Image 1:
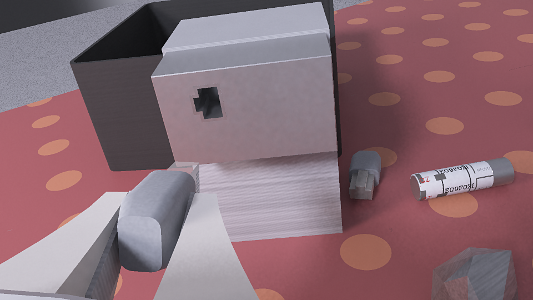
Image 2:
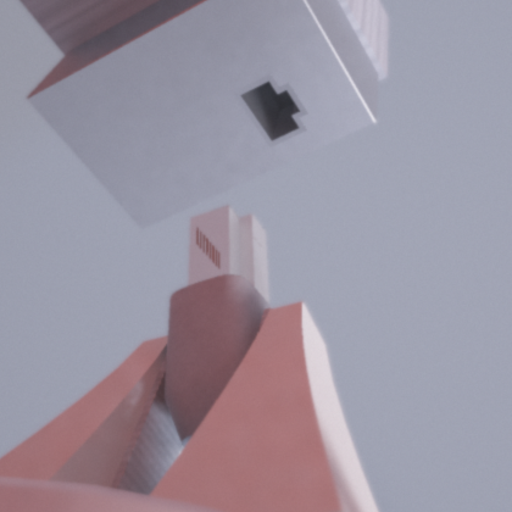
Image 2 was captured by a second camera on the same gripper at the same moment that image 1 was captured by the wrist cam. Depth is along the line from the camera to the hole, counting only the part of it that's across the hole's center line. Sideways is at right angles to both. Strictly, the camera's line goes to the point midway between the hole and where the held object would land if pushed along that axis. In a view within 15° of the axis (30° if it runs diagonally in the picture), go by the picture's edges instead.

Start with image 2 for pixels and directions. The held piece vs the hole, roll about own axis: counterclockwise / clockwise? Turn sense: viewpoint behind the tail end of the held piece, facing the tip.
clockwise
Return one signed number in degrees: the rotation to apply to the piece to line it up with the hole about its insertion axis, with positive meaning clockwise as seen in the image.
-8.3
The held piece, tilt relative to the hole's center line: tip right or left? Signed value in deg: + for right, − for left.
-13.0
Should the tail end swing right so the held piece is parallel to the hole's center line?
no
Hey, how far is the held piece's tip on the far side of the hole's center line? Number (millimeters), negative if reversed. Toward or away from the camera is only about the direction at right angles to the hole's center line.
-1.5
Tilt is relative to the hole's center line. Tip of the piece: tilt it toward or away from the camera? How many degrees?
Away, 10.1°
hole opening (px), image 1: [210, 103]
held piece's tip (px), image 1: [187, 181]
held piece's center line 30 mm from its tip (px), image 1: [151, 229]
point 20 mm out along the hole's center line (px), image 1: [202, 130]
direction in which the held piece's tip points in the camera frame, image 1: [0.09, -0.27, 0.96]
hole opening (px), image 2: [270, 111]
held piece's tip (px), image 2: [227, 231]
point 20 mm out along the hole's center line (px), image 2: [256, 159]
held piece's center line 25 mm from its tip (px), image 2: [228, 368]
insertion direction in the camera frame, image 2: [0.00, -0.61, 0.79]
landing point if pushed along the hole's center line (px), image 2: [267, 104]
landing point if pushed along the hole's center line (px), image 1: [210, 107]
